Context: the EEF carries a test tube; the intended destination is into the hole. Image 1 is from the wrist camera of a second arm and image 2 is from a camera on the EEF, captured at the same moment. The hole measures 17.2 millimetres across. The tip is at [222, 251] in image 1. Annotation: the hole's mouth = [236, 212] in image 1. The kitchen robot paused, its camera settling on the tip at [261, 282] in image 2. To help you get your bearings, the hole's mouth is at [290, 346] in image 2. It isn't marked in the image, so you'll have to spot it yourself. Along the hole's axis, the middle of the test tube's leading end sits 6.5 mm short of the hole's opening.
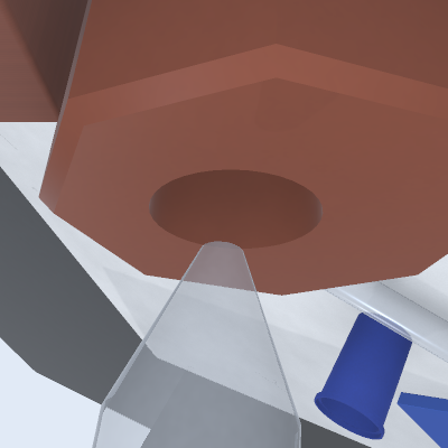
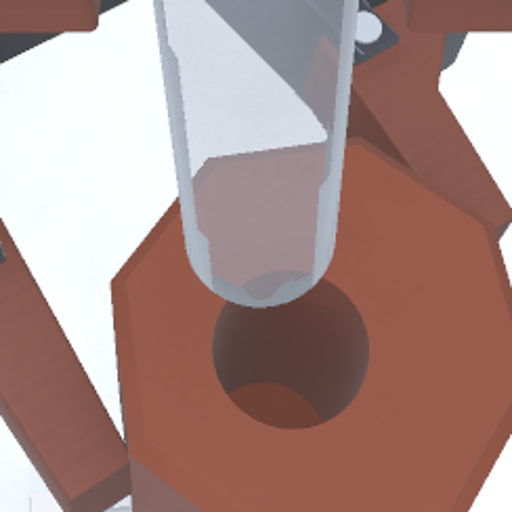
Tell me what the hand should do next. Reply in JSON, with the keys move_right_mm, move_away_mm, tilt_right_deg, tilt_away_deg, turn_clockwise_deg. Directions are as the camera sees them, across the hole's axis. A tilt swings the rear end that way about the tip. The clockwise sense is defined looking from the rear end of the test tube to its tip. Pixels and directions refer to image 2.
{"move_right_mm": 4.6, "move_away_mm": -3.8, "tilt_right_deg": 4, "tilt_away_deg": 0, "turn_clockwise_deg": 0}

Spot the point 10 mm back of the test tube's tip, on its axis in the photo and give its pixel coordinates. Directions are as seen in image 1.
[207, 372]

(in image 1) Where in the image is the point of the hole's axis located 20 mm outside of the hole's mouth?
[224, 440]

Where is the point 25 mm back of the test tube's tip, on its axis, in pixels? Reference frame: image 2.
[259, 182]

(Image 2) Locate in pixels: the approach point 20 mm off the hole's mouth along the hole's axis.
[307, 282]

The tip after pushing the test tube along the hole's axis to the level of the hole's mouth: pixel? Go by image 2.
[257, 303]

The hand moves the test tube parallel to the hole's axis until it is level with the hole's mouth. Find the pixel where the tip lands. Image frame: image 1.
[226, 183]
